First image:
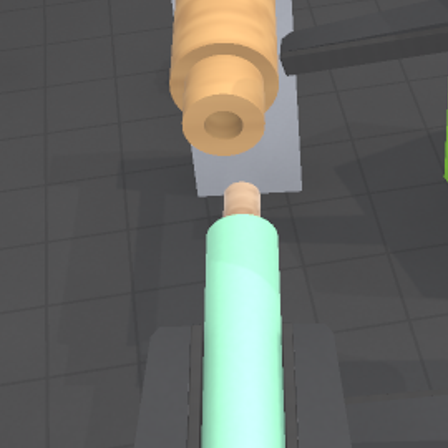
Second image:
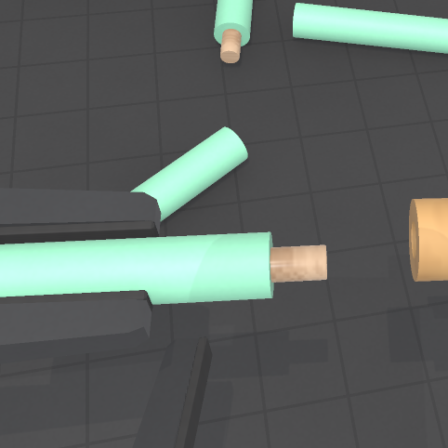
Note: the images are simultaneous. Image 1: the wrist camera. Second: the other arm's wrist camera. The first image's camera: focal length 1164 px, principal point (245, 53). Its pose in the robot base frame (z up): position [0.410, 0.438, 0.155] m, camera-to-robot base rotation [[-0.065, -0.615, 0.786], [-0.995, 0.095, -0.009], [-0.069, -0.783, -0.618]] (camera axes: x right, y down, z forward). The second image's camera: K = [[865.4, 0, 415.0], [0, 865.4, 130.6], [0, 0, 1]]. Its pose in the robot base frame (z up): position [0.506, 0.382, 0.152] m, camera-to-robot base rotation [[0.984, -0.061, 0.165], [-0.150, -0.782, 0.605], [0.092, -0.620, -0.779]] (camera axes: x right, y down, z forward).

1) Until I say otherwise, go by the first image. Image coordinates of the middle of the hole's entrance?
(223, 125)
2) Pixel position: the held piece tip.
(241, 193)
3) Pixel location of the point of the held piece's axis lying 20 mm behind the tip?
(242, 327)
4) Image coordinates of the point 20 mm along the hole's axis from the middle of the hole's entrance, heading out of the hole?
(222, 239)
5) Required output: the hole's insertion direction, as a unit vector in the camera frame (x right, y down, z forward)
[-0.01, -0.62, 0.79]
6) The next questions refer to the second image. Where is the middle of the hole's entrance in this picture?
(413, 239)
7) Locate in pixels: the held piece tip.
(326, 262)
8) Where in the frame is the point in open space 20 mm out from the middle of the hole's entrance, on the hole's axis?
(260, 244)
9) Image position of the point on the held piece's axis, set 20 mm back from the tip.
(169, 270)
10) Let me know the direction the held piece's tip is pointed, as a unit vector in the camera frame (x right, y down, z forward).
[0.99, -0.03, 0.10]
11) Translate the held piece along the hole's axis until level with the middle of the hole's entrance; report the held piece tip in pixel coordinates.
(414, 259)
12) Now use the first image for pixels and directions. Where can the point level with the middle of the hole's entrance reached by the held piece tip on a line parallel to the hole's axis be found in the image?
(241, 131)
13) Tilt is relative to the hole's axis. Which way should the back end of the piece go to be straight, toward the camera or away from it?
Toward the camera, by 2°.
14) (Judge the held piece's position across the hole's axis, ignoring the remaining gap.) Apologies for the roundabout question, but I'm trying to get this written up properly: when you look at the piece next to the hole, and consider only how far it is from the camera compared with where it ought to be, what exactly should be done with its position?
Move it closer to the camera
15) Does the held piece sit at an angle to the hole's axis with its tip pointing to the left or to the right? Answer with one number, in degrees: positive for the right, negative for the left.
0
